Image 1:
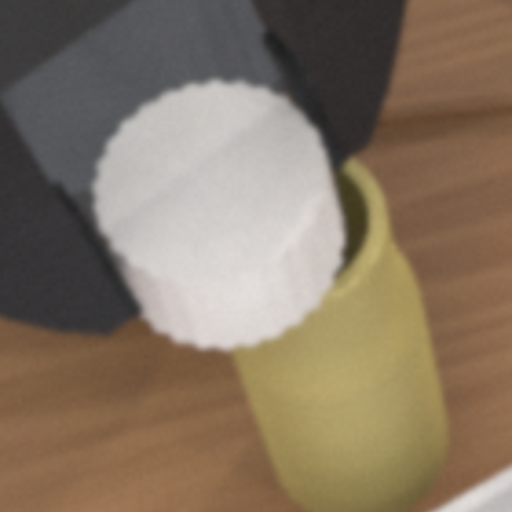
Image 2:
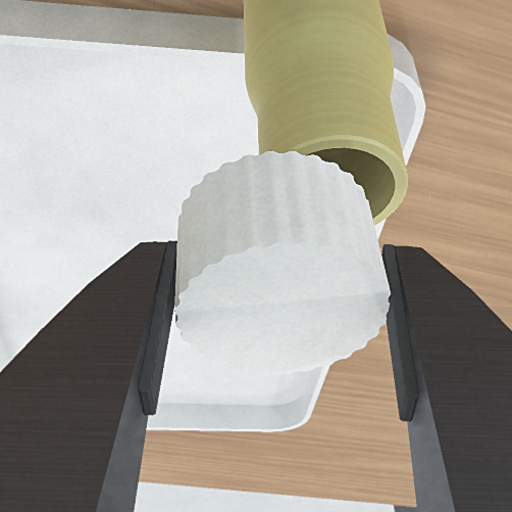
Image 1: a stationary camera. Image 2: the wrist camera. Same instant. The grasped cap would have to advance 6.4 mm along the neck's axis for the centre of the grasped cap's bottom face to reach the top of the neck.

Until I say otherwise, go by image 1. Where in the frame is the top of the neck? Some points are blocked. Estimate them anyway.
(297, 223)

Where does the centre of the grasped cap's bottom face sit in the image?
(231, 247)

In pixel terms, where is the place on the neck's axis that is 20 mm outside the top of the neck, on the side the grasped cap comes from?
(278, 158)

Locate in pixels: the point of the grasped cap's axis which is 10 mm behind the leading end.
(219, 210)

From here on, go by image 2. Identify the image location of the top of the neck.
(334, 192)

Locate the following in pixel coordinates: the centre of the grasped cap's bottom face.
(274, 225)

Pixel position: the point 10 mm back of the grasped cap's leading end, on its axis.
(279, 273)

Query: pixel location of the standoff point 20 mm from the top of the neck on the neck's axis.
(347, 293)

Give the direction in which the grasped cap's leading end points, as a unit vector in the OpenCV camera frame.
[-0.06, -0.72, 0.69]

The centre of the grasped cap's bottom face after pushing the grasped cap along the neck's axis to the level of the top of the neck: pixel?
(273, 195)

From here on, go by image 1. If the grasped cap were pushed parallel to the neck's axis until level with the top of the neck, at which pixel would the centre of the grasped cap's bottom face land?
(238, 267)

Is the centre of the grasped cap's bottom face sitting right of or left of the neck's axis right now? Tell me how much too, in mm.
Left, 9.4 mm

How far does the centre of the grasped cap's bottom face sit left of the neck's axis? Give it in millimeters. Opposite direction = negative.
9.4

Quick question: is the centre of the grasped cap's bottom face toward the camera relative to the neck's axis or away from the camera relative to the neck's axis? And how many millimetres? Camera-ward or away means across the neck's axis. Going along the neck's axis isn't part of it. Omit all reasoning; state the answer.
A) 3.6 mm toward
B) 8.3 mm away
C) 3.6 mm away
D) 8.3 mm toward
A

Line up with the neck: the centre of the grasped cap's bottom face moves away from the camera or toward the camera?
Away

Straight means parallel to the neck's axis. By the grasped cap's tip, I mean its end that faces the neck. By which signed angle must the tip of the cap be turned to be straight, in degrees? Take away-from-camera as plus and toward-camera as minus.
+4°

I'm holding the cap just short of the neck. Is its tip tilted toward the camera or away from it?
Toward the camera.
